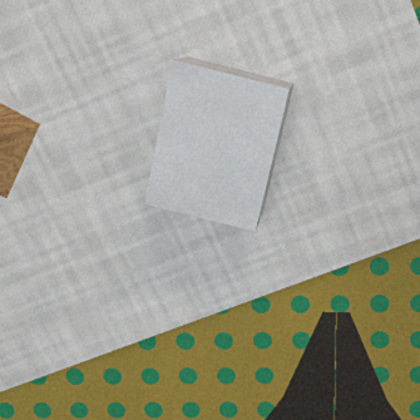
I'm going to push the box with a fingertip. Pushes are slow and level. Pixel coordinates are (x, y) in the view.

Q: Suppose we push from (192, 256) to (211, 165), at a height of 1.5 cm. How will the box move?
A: It slides along with almost no turn.
